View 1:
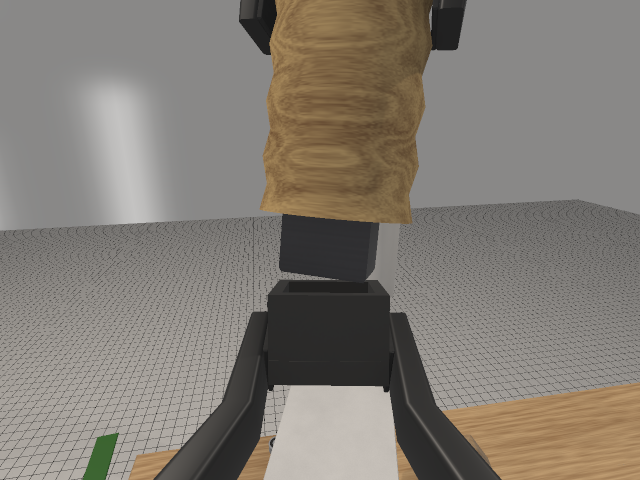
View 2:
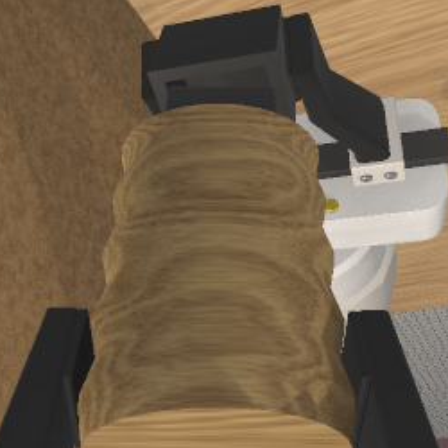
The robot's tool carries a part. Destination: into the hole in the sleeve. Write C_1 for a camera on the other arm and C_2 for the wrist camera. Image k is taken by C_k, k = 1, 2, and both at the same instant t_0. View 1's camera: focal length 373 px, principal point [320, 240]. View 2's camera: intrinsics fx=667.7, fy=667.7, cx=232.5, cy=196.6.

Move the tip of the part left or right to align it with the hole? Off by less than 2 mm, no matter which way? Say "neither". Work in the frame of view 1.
neither
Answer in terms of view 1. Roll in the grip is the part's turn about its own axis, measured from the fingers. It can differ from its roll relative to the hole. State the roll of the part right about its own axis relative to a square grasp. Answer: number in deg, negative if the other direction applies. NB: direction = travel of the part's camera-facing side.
0
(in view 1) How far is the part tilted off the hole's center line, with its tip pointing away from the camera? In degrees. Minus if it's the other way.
4
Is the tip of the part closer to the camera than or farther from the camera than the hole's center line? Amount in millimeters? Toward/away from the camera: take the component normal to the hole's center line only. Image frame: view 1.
0.0 mm
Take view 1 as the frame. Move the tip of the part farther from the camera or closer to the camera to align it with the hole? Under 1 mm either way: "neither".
neither
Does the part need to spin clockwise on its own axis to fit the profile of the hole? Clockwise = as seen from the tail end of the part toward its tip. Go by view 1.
No
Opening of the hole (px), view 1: [328, 286]
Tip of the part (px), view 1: [328, 271]
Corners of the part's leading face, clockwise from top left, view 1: [281, 271], [300, 262], [372, 272], [363, 283]
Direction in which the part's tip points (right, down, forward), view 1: [-0.08, 0.99, 0.12]
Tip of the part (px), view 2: [221, 114]
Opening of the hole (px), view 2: [222, 104]
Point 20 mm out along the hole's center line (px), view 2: [213, 154]
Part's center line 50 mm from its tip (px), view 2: [219, 275]
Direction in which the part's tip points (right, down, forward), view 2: [-0.01, -0.69, 0.72]
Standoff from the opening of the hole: 4.3 mm
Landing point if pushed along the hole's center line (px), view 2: [222, 104]
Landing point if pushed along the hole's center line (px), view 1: [328, 286]
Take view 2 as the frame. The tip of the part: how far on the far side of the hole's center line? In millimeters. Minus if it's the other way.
0.0
